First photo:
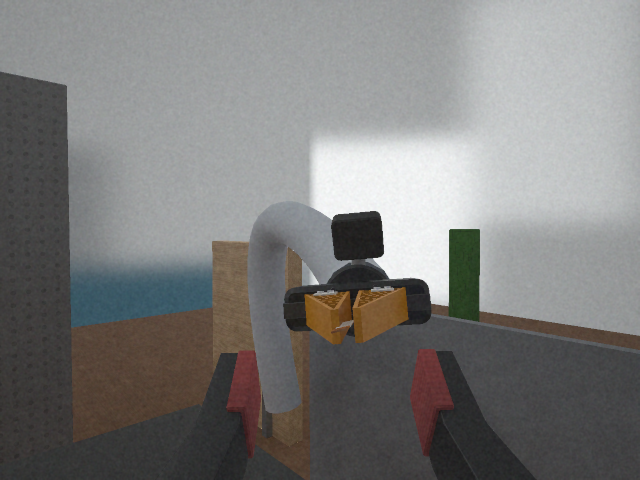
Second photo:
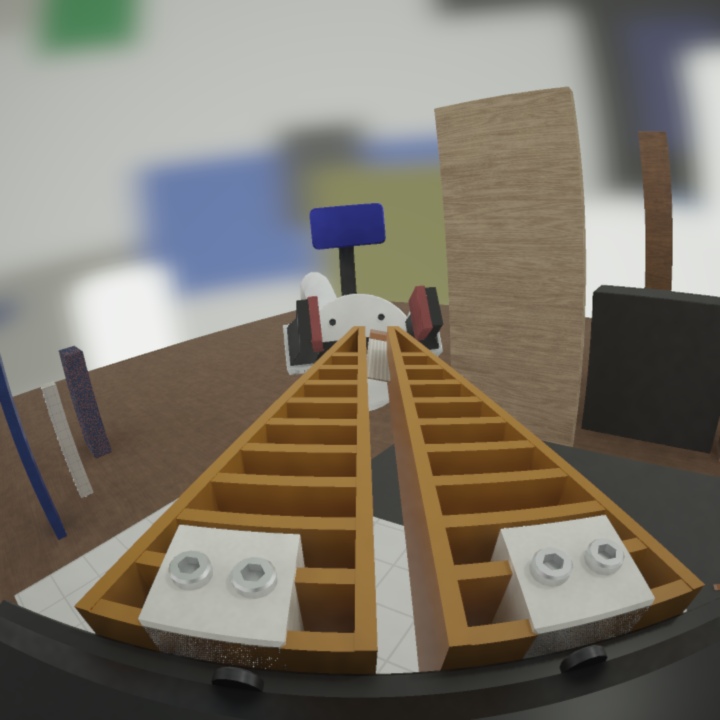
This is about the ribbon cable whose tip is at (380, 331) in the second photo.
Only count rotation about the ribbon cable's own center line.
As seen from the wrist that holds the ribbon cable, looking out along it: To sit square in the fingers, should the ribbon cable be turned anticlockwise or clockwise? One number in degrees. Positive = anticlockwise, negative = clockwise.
9.7

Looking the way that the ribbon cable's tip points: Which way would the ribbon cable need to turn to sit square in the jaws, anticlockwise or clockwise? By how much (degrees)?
9.7° anticlockwise
